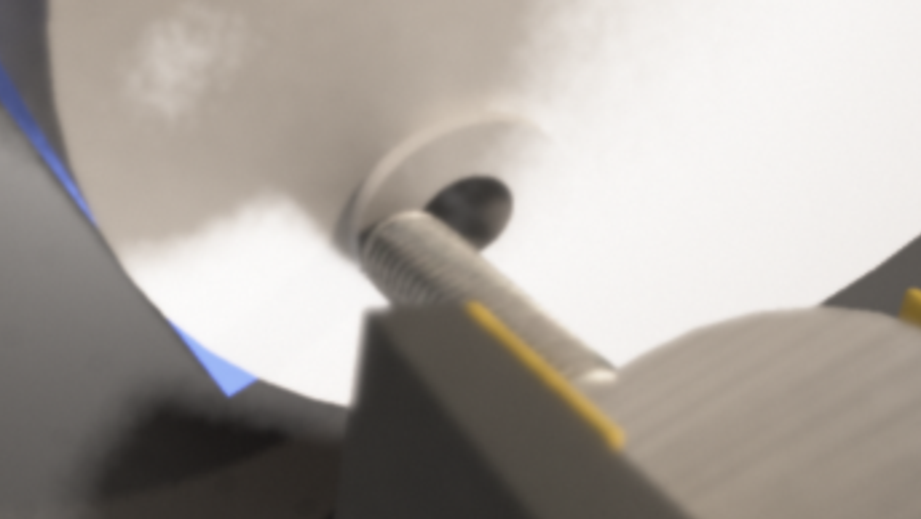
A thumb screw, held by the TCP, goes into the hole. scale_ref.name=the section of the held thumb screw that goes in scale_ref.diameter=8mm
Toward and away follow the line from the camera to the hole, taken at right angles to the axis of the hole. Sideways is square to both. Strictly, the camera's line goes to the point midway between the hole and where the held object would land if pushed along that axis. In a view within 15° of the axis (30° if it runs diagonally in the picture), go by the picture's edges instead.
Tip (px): [404, 252]
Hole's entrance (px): [464, 219]
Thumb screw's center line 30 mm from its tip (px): [595, 428]
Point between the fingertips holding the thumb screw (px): [654, 468]
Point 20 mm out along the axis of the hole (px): [606, 358]
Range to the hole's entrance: 13.9 cm
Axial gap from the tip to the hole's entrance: 1.4 mm
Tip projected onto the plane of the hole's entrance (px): [396, 244]
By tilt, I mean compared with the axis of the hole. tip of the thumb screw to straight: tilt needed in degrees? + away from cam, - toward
-11°
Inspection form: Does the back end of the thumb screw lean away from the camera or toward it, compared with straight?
The back end leans 11° toward the camera.
